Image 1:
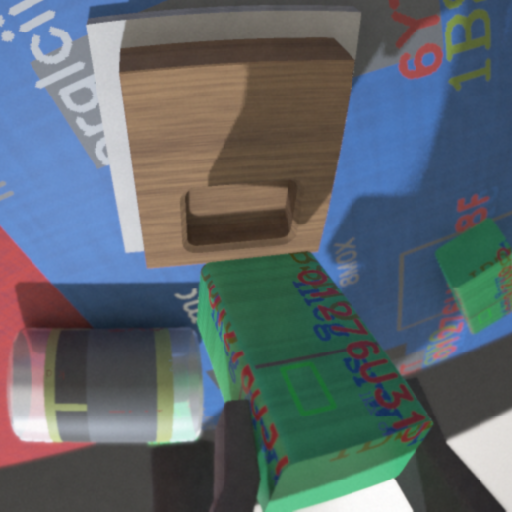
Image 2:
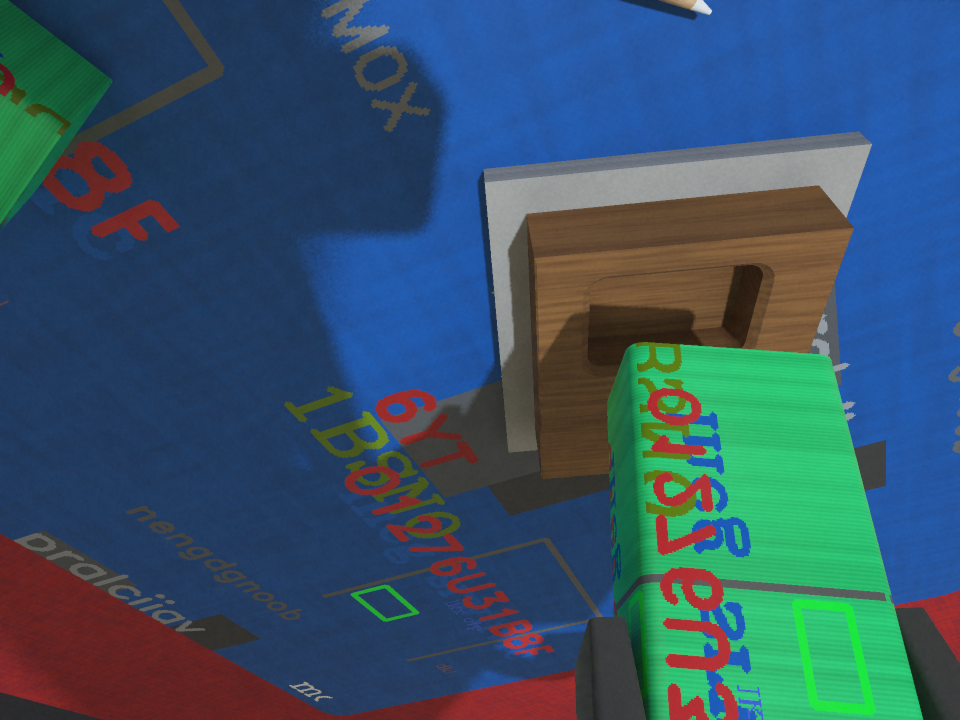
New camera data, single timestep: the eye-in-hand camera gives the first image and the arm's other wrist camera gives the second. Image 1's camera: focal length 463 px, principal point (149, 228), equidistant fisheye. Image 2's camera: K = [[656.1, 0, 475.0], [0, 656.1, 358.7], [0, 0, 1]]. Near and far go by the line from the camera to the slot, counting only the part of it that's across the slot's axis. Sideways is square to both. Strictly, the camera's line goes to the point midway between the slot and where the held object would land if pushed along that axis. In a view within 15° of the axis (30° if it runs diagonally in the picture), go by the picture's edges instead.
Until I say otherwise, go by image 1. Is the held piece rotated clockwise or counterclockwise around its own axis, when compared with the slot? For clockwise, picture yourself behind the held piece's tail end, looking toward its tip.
Clockwise

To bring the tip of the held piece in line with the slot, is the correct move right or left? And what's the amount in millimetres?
1.4 mm right

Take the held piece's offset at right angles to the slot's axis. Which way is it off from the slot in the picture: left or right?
Left

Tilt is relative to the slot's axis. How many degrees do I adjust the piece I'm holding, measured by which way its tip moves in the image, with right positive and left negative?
10°

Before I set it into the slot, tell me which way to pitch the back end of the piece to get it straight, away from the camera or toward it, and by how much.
Away from the camera by 11°

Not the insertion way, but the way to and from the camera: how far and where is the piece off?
6.2 mm too far from the camera
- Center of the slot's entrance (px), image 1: (242, 218)
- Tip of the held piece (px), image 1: (255, 290)
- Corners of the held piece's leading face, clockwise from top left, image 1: (200, 262), (315, 250), (300, 313), (196, 328)
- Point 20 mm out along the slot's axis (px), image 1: (254, 264)
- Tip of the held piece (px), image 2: (710, 385)
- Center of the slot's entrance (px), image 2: (672, 323)
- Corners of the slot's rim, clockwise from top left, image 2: (591, 284), (769, 268), (744, 358), (588, 372)
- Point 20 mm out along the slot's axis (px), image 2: (698, 390)
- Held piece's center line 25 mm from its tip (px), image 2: (728, 516)
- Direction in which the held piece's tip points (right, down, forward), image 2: [0.08, -0.84, 0.54]
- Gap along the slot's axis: 24.5 mm
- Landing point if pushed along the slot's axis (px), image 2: (676, 301)
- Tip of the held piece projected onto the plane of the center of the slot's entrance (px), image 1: (241, 232)

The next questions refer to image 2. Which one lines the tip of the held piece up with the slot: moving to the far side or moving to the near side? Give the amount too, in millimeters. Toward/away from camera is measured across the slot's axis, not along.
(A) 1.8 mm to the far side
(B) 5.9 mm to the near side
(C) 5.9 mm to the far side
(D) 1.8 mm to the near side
C
